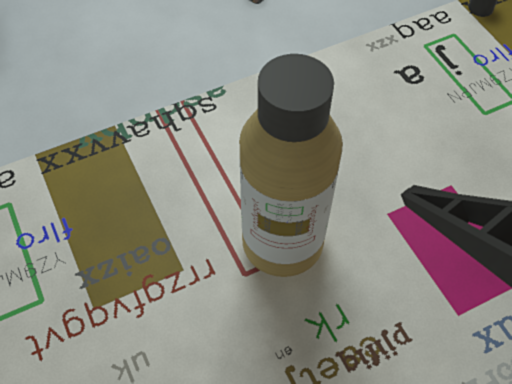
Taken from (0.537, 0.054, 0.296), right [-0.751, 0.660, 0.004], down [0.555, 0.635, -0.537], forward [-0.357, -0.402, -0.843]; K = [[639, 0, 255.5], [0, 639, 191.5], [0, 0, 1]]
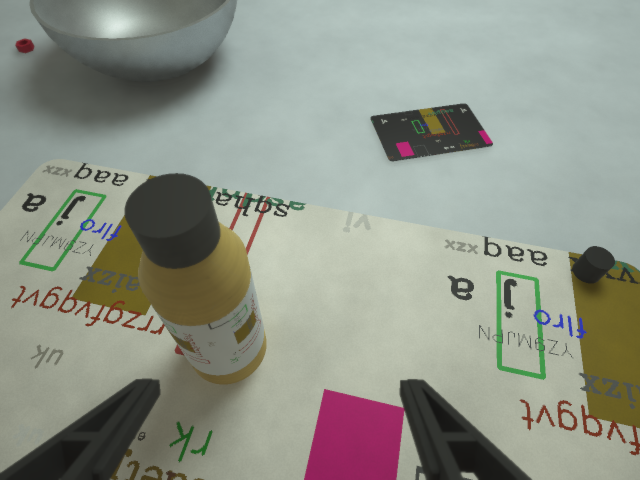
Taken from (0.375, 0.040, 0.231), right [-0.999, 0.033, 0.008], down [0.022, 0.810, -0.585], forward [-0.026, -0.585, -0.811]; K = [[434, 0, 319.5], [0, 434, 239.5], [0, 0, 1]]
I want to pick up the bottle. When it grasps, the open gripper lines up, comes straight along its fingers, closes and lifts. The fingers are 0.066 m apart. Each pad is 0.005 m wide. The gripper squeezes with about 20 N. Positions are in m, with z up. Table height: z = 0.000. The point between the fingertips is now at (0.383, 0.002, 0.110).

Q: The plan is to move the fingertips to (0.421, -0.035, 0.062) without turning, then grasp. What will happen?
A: A finger catches its edge, and pushes it aside.
